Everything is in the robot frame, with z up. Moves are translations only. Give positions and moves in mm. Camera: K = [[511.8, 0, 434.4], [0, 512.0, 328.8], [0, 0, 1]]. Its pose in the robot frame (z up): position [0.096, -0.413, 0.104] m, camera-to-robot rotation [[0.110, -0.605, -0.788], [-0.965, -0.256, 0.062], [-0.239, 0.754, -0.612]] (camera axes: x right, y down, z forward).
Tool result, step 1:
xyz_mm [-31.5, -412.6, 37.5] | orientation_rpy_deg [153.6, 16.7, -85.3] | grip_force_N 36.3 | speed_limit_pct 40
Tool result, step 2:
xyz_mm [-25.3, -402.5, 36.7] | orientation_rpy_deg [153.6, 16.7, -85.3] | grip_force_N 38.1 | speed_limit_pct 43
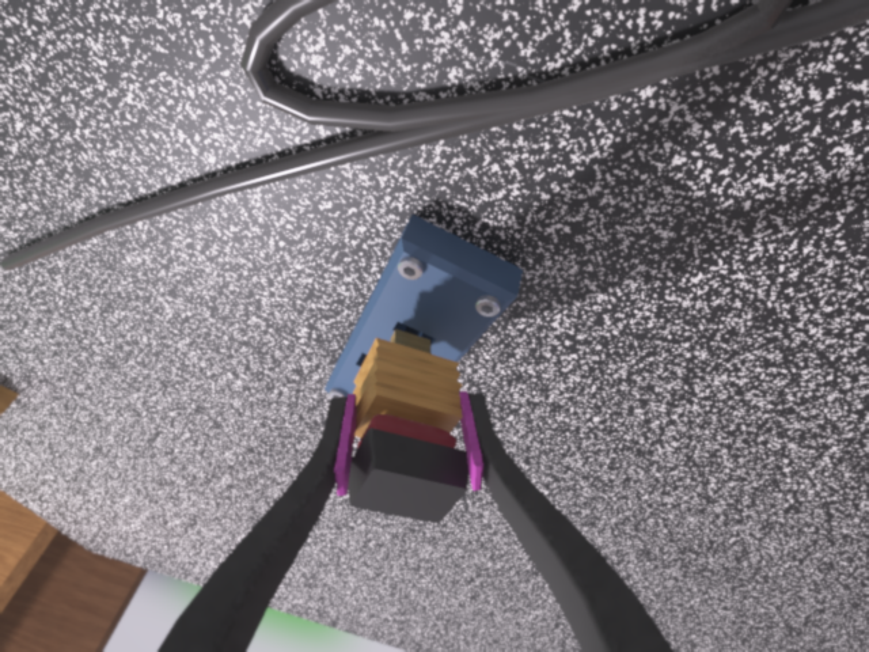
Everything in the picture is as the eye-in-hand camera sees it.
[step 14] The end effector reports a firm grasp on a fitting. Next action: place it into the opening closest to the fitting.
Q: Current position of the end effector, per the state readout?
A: [-25.3, -402.5, 36.7]
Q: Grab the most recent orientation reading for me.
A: [153.6, 16.7, -85.3]
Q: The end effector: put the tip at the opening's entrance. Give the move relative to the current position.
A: [-0.1, -0.6, -2.7]
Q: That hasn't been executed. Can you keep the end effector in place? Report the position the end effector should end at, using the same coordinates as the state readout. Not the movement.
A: [-25.3, -402.5, 36.7]
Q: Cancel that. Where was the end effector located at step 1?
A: [-31.5, -412.6, 37.5]
